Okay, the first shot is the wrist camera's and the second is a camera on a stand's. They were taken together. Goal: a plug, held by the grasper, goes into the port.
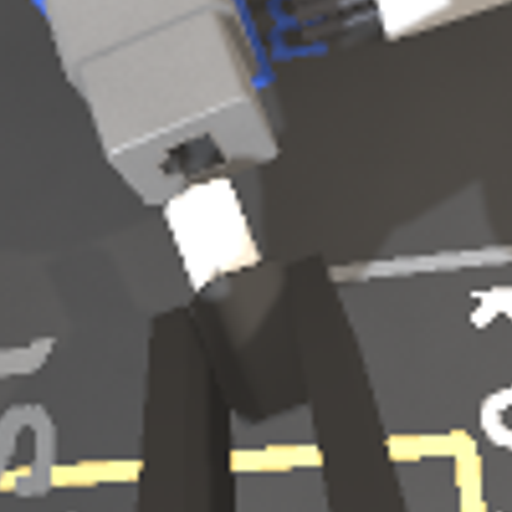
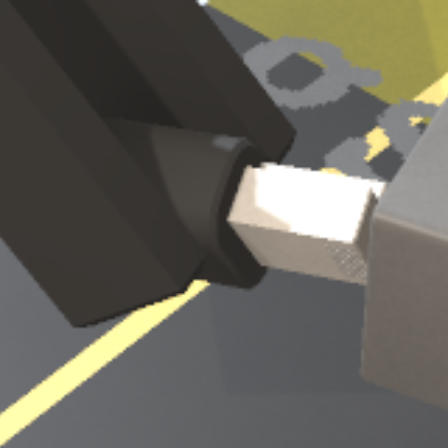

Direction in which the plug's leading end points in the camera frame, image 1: [-0.35, -0.91, 0.19]

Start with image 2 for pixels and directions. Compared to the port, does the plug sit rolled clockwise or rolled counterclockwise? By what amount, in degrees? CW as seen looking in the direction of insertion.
Clockwise, 26 degrees
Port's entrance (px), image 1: (197, 156)
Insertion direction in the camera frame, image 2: [0.89, 0.29, -0.35]

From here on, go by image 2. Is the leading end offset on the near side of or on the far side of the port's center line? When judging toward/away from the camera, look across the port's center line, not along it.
Far side

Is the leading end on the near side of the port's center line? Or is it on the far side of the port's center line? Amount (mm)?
Far side, 5.1 mm

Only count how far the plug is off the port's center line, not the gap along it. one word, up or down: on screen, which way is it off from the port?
down

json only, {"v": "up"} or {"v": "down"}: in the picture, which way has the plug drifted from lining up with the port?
{"v": "down"}
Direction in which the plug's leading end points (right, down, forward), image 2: [0.88, 0.14, -0.45]
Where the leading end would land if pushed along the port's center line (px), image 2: (414, 250)
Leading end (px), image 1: (199, 194)

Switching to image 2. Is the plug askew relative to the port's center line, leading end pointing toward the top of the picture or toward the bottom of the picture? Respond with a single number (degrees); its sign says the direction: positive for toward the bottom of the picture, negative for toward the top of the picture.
-8

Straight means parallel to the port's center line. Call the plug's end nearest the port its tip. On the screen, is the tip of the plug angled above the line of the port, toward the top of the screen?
Yes
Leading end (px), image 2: (378, 238)

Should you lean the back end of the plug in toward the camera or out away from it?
toward

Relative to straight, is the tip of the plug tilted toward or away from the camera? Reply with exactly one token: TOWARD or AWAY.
TOWARD
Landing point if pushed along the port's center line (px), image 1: (191, 172)
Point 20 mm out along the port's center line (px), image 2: (235, 173)
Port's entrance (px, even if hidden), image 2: (408, 230)
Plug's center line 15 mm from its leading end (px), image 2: (252, 216)
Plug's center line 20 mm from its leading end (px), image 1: (244, 309)

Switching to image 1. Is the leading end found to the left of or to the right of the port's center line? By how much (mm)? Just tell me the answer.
Left, 1.7 mm

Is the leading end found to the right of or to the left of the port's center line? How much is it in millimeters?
Left, 1.7 mm
